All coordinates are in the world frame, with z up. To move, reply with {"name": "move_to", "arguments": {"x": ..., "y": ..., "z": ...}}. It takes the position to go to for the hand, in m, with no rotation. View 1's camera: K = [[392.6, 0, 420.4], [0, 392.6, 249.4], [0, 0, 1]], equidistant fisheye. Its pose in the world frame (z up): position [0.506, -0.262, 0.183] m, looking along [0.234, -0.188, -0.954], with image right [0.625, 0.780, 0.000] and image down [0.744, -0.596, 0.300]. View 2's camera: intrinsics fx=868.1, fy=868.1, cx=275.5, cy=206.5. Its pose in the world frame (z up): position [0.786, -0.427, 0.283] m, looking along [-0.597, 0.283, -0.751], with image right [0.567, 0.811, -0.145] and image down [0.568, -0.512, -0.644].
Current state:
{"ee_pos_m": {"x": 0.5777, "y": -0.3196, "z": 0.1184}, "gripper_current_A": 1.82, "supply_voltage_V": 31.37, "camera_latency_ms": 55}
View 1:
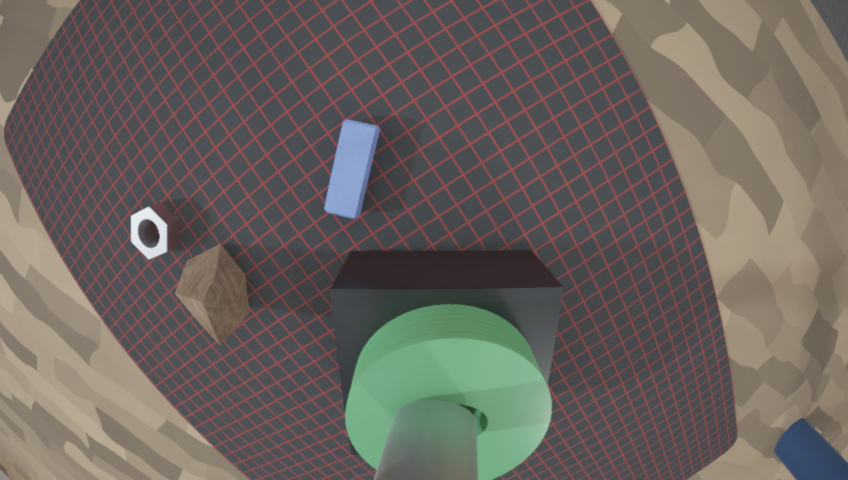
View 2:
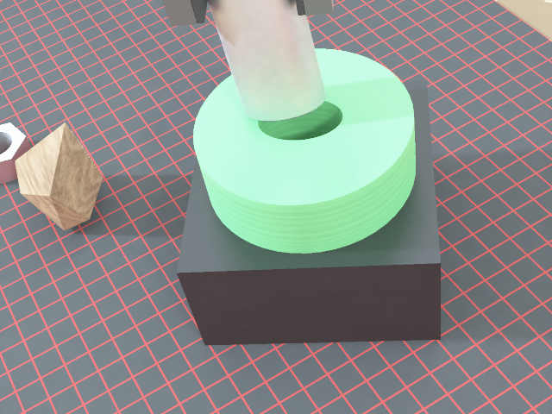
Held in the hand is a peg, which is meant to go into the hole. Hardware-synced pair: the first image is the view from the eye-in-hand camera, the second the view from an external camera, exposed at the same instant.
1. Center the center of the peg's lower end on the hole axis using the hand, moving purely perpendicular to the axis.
{"name": "move_to", "arguments": {"x": 0.5841, "y": -0.3184, "z": 0.1184}}
